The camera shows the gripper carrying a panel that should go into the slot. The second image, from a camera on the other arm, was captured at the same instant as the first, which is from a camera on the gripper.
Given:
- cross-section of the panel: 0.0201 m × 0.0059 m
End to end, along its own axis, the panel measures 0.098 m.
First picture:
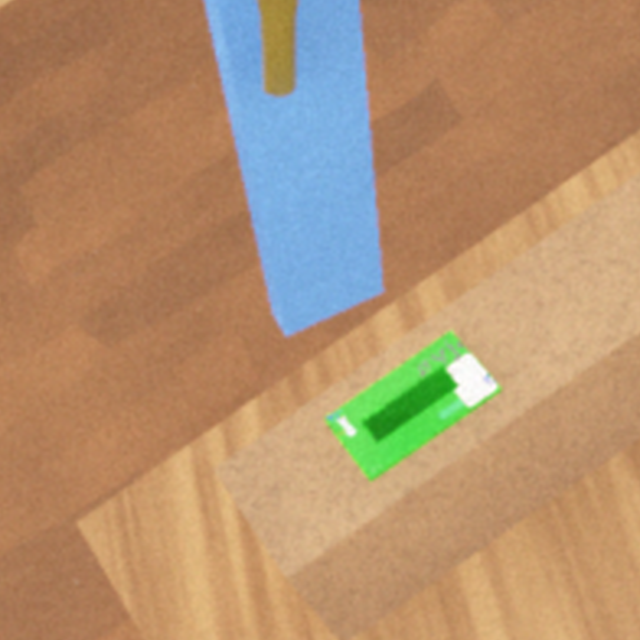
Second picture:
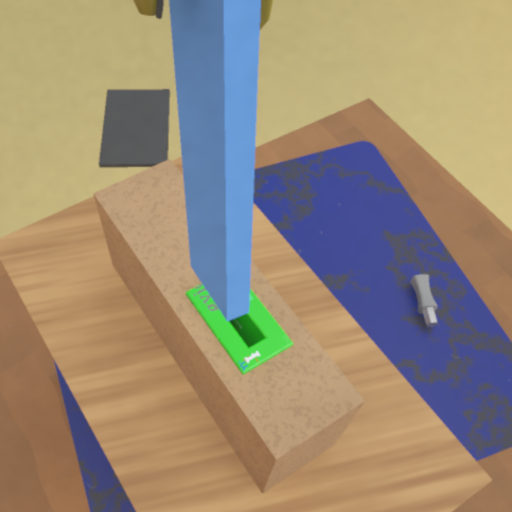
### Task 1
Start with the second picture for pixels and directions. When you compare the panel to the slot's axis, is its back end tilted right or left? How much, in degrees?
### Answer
2.5° left
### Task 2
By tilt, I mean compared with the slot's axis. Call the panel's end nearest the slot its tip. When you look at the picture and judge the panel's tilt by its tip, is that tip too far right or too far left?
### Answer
The tip is too far right.
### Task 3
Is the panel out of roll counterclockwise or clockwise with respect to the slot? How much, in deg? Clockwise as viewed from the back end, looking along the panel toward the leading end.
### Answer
5.7° clockwise
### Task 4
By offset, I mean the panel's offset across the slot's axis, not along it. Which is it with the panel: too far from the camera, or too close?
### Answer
Too close to the camera, 10 mm.
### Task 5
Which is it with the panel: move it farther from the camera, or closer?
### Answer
Move it farther from the camera, 10 mm.
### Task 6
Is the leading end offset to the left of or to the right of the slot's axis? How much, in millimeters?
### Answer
6 mm left
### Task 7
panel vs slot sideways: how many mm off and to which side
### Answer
6 mm, left
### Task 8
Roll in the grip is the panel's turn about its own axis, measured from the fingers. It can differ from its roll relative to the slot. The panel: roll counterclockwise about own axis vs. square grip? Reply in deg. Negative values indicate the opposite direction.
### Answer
26.5
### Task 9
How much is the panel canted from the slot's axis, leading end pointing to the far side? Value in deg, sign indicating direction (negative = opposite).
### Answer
-9.9
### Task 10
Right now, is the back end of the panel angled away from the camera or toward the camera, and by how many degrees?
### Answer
Away from the camera, 9.9 degrees
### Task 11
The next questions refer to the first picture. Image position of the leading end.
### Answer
[328, 303]
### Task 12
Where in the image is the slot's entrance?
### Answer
[410, 402]
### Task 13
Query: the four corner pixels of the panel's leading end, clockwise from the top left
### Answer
[272, 314], [369, 270], [383, 292], [286, 337]
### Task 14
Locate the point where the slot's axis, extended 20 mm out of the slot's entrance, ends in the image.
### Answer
[389, 354]
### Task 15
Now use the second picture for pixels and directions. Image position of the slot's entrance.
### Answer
[238, 316]
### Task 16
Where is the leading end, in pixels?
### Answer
[218, 289]
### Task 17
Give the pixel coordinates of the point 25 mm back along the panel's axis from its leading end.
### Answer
[216, 210]
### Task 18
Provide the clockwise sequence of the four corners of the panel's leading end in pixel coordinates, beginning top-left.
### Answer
[190, 266], [211, 259], [249, 312], [227, 321]
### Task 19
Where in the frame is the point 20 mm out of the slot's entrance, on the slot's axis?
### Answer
[241, 281]
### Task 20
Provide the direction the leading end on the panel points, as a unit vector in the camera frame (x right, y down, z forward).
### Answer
[0.02, 0.64, 0.77]
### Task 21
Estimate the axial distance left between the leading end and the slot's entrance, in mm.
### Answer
31
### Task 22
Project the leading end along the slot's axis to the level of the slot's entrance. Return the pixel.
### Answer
[217, 343]
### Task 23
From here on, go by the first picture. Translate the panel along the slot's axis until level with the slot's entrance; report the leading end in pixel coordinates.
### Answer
[366, 381]
